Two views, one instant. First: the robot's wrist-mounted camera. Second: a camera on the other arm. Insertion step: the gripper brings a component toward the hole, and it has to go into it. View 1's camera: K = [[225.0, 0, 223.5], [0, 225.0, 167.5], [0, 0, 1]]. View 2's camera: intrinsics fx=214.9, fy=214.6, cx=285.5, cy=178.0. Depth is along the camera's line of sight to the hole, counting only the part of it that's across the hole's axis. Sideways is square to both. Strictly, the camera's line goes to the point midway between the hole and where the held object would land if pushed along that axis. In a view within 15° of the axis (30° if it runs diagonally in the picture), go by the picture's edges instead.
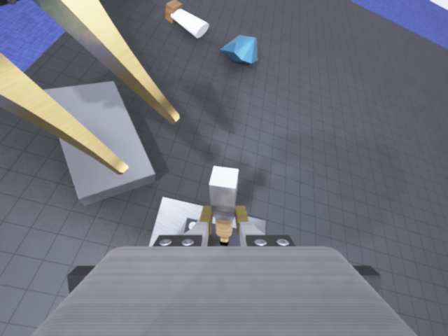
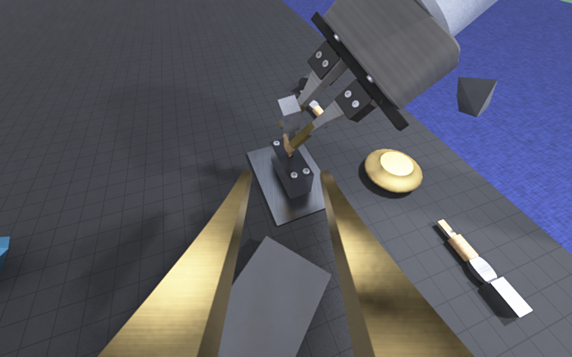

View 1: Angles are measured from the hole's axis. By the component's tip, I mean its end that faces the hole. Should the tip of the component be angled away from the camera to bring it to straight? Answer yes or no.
no
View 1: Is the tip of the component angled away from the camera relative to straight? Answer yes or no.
yes
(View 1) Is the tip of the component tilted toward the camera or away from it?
away
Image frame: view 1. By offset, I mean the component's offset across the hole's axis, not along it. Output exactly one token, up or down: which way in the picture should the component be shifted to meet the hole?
down
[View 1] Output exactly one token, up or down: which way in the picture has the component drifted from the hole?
up
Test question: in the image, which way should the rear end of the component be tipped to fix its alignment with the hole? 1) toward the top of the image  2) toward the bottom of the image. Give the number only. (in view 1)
2
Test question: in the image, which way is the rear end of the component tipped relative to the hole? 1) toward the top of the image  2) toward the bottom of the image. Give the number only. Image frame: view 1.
1
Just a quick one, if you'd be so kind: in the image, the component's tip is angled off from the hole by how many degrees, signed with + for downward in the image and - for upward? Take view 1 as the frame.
+18°
